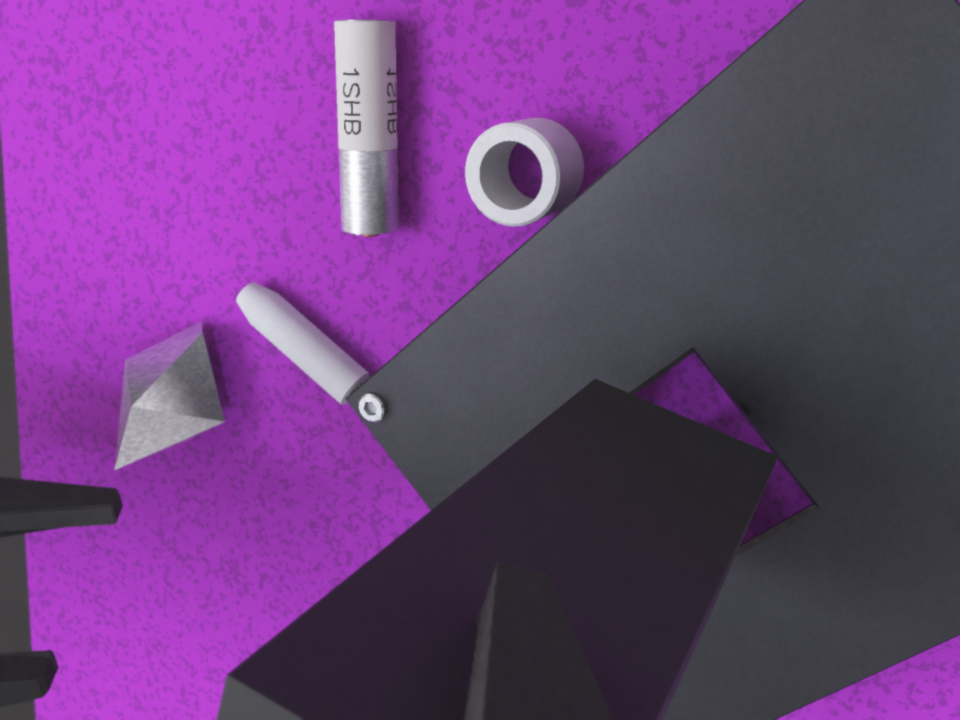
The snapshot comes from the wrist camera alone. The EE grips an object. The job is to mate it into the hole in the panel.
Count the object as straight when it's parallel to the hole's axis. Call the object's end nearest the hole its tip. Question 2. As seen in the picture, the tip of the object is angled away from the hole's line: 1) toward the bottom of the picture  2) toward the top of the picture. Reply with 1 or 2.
1

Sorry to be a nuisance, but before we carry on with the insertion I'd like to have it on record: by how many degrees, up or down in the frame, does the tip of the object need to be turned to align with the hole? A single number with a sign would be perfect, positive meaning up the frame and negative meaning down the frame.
+3°

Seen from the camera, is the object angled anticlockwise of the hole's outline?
Yes

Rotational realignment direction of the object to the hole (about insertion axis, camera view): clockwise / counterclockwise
clockwise

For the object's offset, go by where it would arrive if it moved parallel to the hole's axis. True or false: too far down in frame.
False
